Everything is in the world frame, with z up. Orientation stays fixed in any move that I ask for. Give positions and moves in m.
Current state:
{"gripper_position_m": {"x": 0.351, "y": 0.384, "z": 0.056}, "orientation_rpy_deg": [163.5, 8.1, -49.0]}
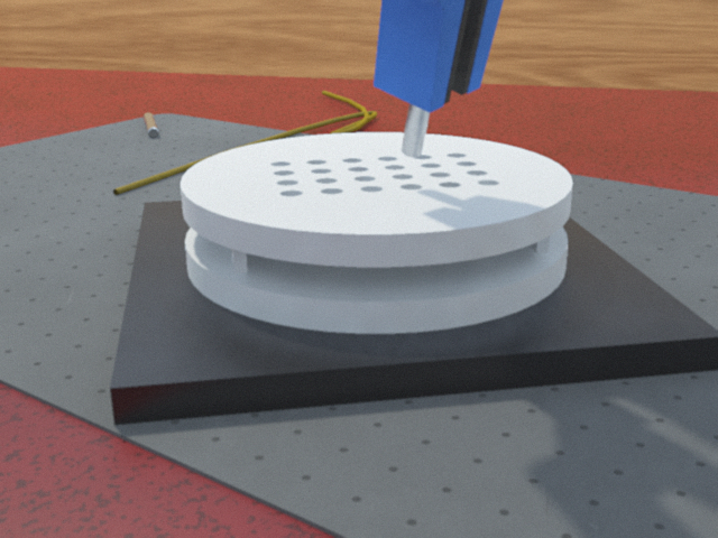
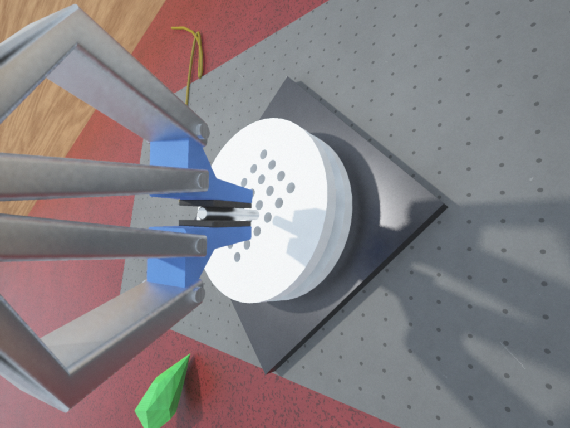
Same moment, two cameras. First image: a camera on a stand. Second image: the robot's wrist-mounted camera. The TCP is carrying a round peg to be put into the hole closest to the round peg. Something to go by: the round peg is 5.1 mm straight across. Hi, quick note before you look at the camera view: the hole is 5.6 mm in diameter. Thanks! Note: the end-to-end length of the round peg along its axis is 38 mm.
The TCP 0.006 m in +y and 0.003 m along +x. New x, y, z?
{"x": 0.354, "y": 0.390, "z": 0.056}

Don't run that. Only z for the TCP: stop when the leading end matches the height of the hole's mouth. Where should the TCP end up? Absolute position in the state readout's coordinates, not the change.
{"x": 0.351, "y": 0.384, "z": 0.048}

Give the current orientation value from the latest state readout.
[163.5, 8.1, -49.0]
